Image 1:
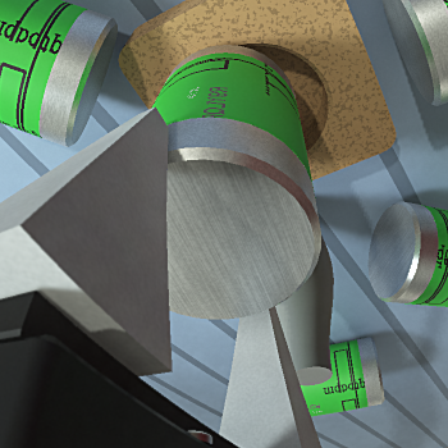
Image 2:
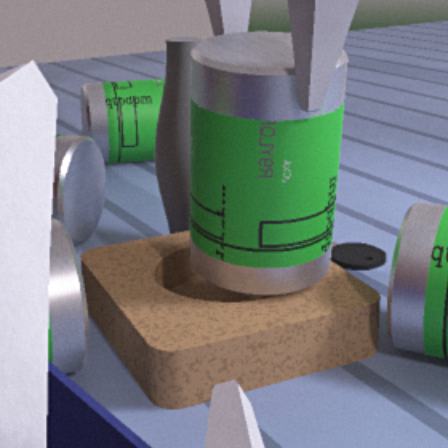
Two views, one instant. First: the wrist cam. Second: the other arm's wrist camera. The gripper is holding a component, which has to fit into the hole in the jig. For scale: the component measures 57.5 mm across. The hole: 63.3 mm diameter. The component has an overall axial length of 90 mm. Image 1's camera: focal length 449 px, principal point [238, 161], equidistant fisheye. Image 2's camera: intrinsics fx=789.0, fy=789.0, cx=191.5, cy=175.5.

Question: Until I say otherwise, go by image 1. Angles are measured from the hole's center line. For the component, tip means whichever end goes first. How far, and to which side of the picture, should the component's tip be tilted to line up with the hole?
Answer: 2° to the left
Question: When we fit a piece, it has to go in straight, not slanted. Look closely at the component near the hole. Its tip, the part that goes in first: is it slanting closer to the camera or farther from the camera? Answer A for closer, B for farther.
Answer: B
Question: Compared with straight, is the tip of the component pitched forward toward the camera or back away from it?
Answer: The tip is pitched back away from the camera.
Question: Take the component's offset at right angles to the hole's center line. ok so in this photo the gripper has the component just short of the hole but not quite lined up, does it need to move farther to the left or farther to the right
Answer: farther to the right
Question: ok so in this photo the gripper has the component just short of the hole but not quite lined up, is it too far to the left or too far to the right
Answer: too far to the left
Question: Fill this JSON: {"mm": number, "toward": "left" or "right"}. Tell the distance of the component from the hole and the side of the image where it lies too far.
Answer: {"mm": 12.6, "toward": "left"}
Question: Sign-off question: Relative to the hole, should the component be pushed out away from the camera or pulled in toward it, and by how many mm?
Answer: Out away from the camera, 5.5 mm
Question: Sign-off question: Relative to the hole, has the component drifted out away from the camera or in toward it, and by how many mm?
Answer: In toward the camera, 5.5 mm
